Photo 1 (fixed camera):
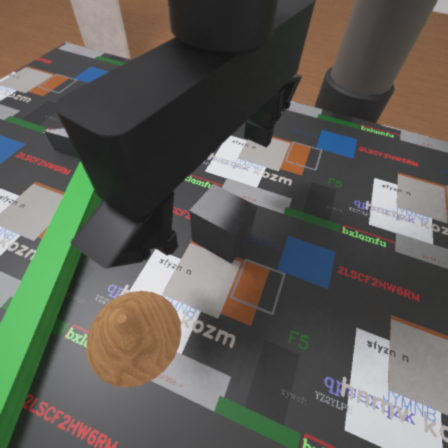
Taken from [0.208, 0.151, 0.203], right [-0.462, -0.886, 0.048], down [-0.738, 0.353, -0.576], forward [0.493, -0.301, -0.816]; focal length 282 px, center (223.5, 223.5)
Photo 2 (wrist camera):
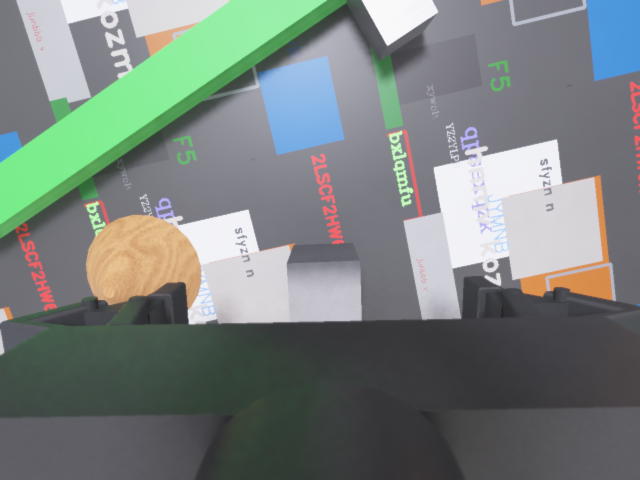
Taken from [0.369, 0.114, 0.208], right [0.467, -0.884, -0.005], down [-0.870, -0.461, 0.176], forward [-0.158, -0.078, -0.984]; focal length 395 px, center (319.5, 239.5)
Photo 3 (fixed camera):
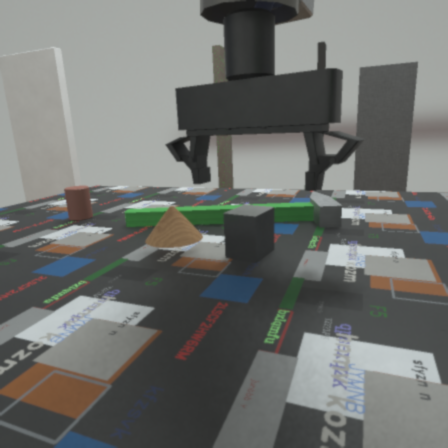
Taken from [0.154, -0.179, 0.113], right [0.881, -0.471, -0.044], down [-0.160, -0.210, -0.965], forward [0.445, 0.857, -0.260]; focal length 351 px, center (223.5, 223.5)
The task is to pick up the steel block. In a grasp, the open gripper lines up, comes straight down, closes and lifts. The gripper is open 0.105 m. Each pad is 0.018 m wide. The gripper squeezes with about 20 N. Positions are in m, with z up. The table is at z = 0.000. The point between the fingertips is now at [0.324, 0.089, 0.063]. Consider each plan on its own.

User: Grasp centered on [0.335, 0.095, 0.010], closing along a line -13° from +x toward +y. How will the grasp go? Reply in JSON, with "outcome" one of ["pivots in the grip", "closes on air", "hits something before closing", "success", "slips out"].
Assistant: {"outcome": "slips out"}

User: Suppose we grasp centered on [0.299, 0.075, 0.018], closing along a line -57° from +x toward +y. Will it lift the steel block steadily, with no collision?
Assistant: Yes

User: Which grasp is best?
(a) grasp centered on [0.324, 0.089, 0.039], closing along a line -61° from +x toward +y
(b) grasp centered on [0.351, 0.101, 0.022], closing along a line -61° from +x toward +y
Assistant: (a)

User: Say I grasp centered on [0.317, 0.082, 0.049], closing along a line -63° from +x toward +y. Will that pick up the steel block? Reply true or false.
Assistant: false

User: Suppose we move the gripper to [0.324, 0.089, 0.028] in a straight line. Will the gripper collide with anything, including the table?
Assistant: No
